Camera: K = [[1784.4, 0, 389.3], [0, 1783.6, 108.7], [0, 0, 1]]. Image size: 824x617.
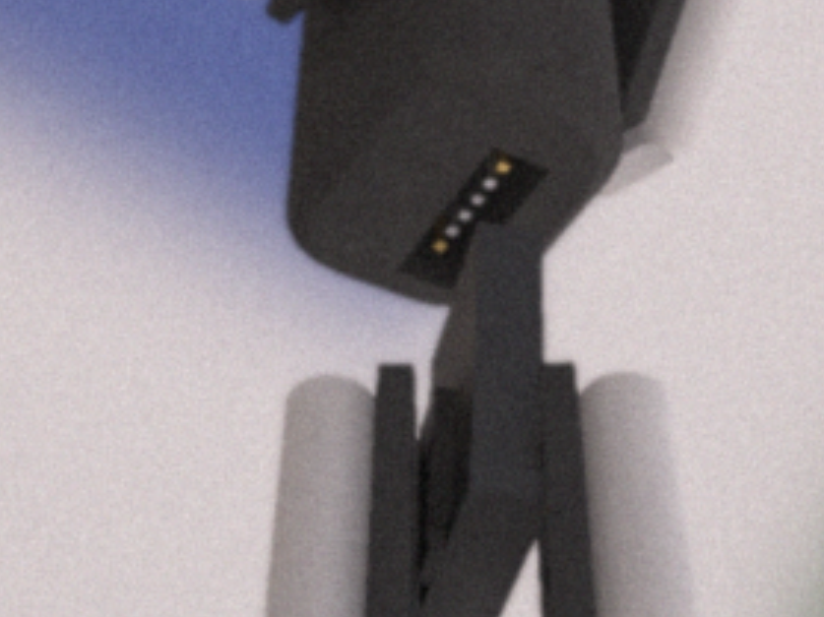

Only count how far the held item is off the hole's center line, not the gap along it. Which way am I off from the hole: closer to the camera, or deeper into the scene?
Closer to the camera.
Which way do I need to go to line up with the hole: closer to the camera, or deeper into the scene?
Deeper into the scene.
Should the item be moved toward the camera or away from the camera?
away from the camera
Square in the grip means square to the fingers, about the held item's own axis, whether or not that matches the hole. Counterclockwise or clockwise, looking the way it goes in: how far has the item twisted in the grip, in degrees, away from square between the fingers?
clockwise, 14 degrees
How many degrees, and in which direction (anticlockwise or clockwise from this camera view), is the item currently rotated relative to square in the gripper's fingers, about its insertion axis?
14°, clockwise
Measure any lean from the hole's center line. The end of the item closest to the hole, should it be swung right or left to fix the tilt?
It should be swung left.
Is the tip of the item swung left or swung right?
It's swung right.
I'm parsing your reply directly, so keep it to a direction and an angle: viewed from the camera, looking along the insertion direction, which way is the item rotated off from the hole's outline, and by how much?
counterclockwise 16°
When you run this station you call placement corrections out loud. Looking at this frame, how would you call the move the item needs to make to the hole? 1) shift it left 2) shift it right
1
